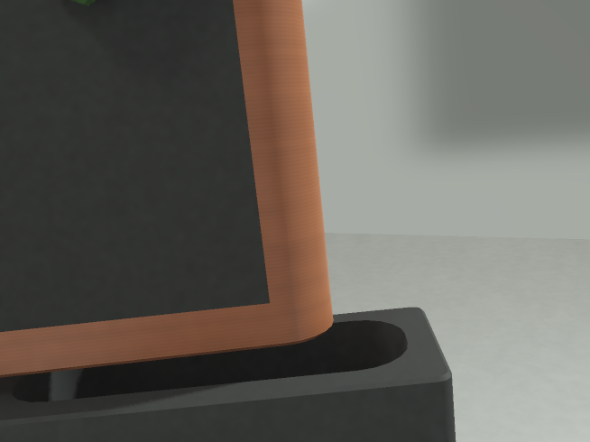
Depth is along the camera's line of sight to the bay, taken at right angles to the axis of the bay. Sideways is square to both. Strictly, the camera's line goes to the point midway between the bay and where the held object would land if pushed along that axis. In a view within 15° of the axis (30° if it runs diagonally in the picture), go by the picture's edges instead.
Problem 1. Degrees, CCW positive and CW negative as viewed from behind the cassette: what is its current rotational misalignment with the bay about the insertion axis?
2.7°
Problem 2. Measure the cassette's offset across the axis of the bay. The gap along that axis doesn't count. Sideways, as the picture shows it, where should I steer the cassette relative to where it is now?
Further right
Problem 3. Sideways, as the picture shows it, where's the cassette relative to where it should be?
Too far left
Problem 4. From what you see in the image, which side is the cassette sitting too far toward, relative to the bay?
The left
